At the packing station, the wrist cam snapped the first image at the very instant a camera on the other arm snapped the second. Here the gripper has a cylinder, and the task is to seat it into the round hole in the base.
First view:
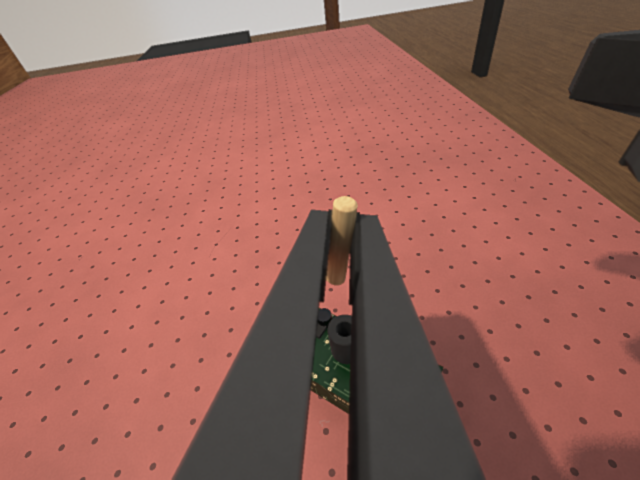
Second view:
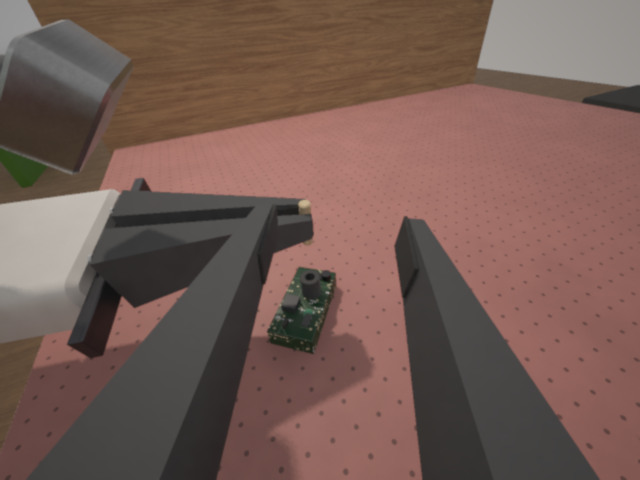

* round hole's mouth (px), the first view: x=344, y=328
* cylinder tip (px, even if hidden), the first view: x=335, y=279
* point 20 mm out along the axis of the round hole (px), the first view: x=341, y=299
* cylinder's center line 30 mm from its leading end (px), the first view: x=344, y=211
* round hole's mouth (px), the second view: x=309, y=276
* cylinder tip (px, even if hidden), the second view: x=307, y=242
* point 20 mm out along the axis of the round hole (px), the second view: x=307, y=255
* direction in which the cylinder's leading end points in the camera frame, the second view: [0.02, 0.68, 0.73]
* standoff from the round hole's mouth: 29.6 mm
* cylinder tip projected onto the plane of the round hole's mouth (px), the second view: x=311, y=274
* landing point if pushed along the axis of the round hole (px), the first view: x=341, y=325
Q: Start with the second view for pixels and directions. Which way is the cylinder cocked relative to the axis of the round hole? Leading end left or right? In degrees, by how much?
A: left, 1°
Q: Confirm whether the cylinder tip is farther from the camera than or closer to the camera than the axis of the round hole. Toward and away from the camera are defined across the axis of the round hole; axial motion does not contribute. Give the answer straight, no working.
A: farther
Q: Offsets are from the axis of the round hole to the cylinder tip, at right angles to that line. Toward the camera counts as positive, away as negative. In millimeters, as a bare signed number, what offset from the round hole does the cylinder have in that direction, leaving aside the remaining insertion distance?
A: -1.5
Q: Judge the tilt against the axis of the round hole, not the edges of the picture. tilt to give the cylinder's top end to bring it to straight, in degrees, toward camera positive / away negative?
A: -9°
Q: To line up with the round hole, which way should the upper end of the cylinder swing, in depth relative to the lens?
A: Away from the lens
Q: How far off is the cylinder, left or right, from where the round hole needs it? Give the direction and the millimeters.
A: 1.3 mm right
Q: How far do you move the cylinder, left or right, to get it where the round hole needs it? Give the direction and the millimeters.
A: 1.3 mm left
